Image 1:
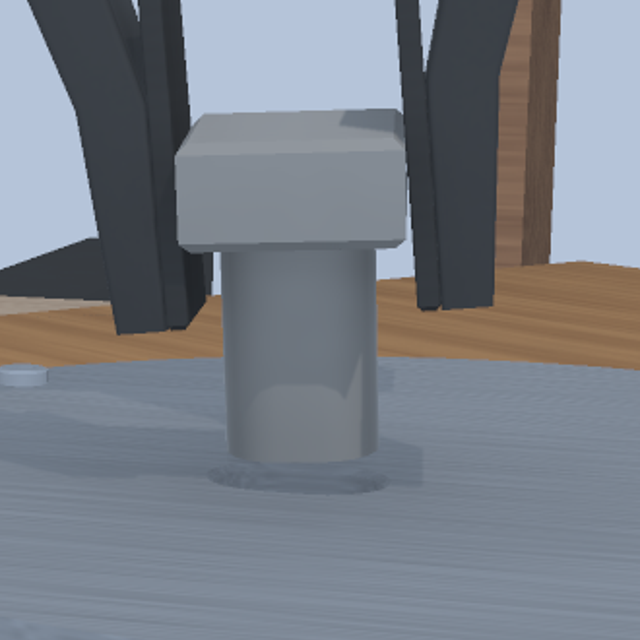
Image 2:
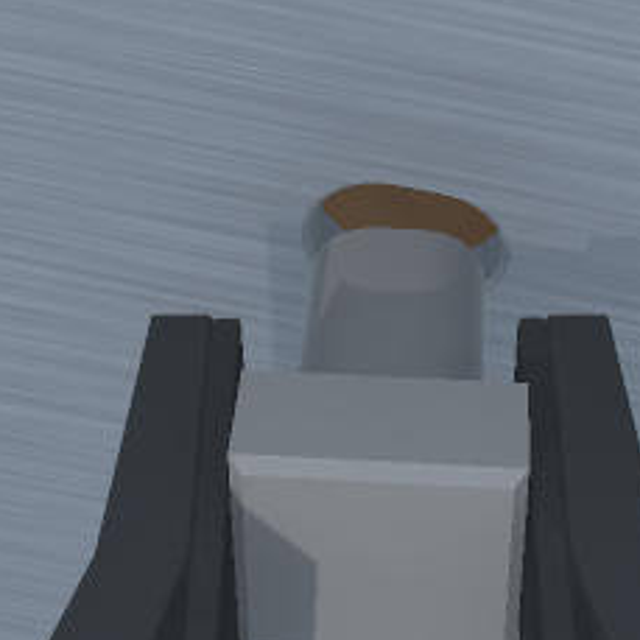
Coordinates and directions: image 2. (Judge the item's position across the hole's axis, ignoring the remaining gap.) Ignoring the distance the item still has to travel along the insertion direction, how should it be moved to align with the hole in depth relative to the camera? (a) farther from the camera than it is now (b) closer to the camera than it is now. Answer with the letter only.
b
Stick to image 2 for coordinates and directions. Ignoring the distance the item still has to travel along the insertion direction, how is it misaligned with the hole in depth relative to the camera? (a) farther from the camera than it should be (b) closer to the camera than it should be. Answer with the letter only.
a
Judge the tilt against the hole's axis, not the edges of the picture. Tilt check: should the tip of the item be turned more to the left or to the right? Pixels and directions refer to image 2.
right
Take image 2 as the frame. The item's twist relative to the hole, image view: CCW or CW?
CCW
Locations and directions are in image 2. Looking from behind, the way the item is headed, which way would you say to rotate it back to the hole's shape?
Clockwise.
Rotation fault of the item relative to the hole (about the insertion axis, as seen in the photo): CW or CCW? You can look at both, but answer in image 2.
CCW
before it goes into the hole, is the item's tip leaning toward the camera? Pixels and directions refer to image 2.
no
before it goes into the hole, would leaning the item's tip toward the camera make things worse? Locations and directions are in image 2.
no
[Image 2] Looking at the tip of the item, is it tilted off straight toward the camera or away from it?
Away
